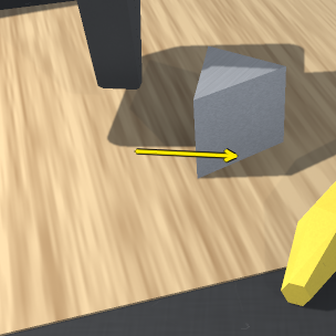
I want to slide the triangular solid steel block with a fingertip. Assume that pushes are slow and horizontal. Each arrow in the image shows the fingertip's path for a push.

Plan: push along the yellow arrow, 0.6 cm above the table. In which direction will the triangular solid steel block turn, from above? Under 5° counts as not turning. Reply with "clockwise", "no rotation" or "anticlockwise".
anticlockwise
